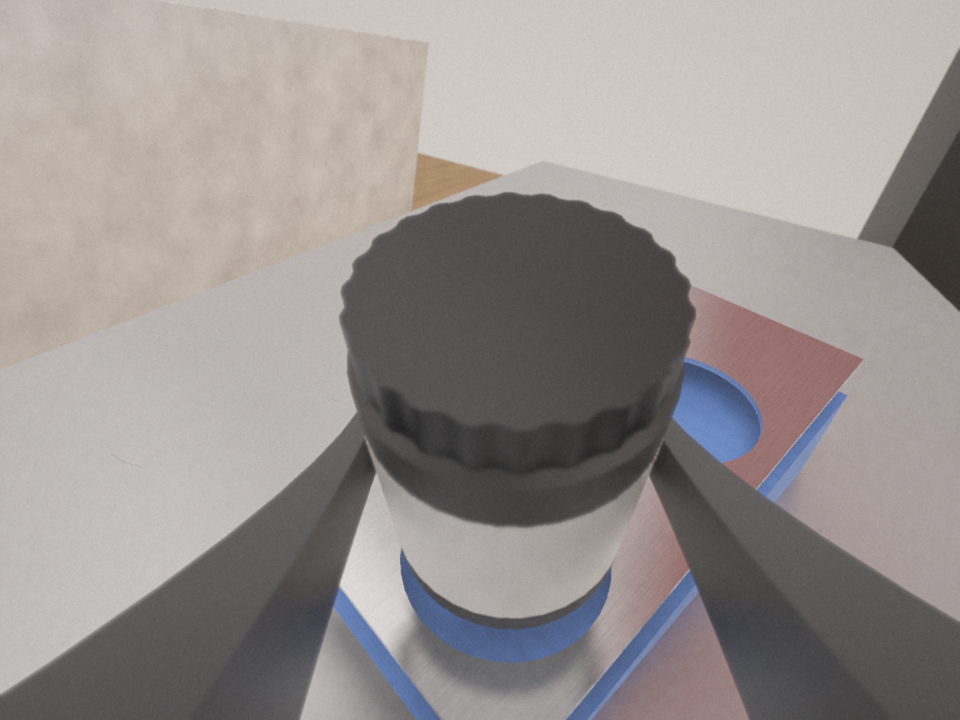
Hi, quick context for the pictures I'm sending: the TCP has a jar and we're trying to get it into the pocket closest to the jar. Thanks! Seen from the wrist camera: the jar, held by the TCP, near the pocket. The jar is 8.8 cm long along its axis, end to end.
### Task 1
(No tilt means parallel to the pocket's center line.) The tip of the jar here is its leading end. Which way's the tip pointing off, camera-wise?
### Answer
Away from the camera.
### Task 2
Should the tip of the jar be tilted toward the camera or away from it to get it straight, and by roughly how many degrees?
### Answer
Toward the camera, 9°
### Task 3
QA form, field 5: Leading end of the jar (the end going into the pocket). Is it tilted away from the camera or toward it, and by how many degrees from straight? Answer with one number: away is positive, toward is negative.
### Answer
9°
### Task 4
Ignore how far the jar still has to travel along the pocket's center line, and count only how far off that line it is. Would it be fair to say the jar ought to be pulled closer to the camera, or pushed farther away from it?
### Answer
pulled
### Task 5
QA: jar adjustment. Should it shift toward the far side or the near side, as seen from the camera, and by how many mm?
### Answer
Near side, 0.7 mm
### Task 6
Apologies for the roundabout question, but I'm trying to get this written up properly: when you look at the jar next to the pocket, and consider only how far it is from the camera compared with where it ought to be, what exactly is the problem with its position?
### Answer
It's too far from the camera
